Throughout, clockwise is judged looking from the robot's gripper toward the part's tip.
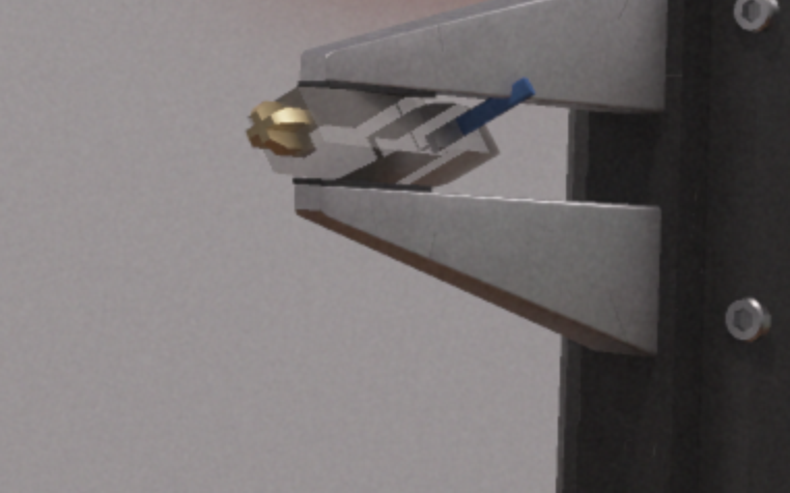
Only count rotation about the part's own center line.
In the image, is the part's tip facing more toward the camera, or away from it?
toward

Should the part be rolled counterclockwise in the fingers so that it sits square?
yes
